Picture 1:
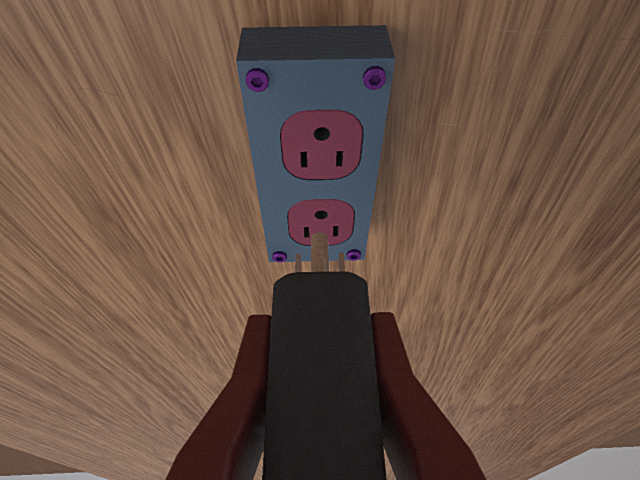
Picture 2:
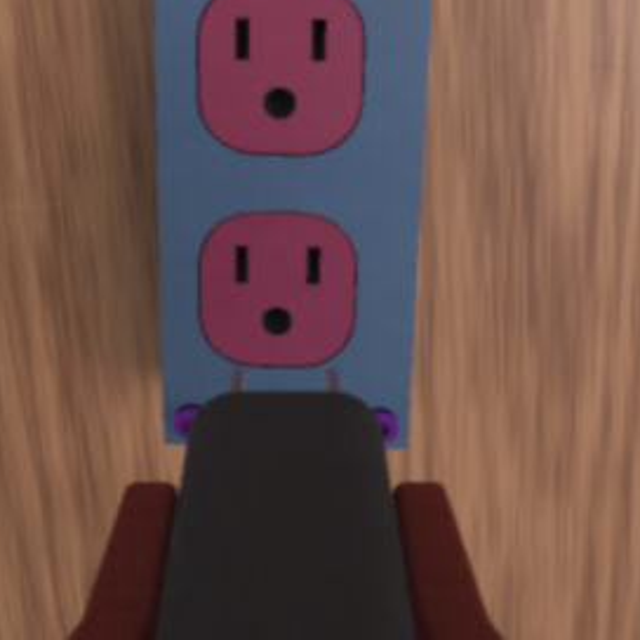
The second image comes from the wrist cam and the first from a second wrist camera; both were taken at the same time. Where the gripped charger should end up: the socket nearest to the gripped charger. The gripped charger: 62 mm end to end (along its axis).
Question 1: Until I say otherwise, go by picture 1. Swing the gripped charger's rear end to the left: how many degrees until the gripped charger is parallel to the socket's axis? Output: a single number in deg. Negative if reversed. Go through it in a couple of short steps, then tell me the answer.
Leading end at (319, 248)
50 mm back along its center line: (323, 435)
If it were straight, that would be at (327, 433)
The difference has a component of 3.8 px to the left
At about 4.62 px/mm, that's 3.8 / 4.62 = 0.8 mm
Its rear end leans asin(0.8 / 50) = 1° that way, so its leading end points to the right
=> -1

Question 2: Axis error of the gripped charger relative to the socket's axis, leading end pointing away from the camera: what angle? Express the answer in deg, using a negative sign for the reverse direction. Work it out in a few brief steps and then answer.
If it were straight, the gripped charger would be seen about 53° from end-on
It's seen about 54° from end-on
Its rear end leans 54 - 53 = 1° further from the camera, so its leading end points nearer to the camera
=> -1

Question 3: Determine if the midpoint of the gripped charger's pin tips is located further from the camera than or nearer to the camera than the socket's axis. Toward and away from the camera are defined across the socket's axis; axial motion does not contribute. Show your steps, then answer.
Picture 1: leading end at (319, 248), socket at (321, 147)
Picture 2: leading end at (285, 421), socket at (277, 291)
Let g be the gap along the axis, d the offset away from picture 1's camera, and s the offset to the right in picture 1
s ≈ -2.2 mm
In picture 1 it looks 28.2 mm out along the axis: 0.63 g + 0.77 d + 0.01 s = 28.2
In picture 2 it looks 17.3 mm out along the axis: 0.46 g - 0.88 d + 0.06 s = 17.3
Solving: g = 42.1 mm, d = 2.2 mm
=> Further
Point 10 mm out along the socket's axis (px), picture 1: (322, 167)
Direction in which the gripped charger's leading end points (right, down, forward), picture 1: [-0.01, -0.81, 0.59]
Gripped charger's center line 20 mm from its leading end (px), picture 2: (285, 518)
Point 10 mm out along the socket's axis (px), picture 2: (275, 319)
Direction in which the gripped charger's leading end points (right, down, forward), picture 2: [0.00, -0.24, 0.97]
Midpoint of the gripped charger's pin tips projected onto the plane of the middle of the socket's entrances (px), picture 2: (289, 280)
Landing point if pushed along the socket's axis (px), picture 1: (315, 153)
